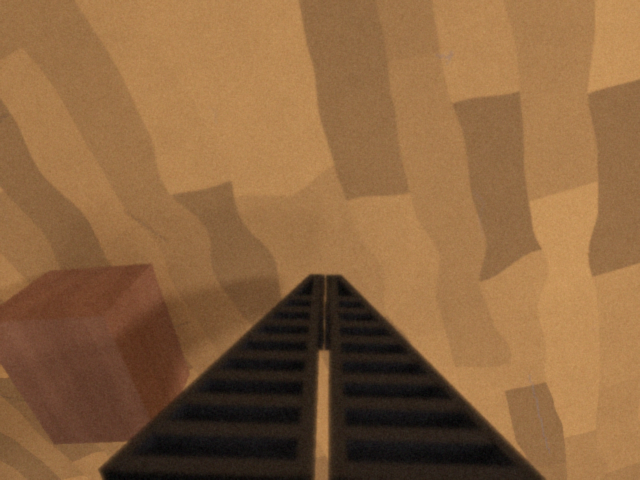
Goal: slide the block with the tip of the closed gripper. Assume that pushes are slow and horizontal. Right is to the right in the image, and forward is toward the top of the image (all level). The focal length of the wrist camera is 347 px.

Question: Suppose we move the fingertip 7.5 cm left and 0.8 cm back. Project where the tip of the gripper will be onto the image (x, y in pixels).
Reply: (97, 306)

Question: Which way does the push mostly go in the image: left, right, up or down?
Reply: left

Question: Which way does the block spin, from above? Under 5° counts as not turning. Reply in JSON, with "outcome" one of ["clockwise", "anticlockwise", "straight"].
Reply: {"outcome": "anticlockwise"}

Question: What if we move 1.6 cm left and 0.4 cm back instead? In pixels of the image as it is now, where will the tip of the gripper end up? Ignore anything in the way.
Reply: (274, 300)

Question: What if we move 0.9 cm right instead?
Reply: (352, 290)
